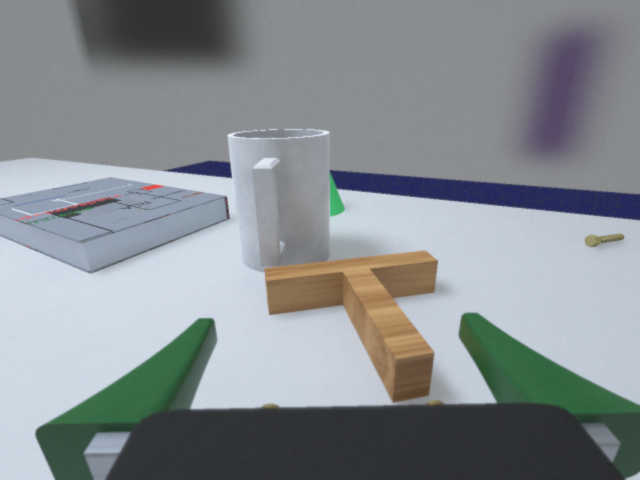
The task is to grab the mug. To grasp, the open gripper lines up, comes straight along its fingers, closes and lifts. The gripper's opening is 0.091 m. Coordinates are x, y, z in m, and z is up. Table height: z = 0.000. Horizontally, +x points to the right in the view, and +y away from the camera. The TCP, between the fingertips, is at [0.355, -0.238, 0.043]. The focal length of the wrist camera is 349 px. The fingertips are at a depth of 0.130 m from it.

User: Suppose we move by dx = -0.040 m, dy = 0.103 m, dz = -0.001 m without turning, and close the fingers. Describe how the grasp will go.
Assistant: It's held firmly, and lifts cleanly.

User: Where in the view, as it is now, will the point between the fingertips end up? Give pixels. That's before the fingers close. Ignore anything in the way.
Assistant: [268, 232]

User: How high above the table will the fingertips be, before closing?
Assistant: 0.042 m

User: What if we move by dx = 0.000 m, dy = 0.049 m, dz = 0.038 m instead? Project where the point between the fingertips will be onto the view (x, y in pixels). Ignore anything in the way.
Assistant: [333, 195]

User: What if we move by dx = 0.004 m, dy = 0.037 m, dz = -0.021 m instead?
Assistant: [342, 317]

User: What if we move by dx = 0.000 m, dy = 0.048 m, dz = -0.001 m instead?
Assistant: [333, 270]
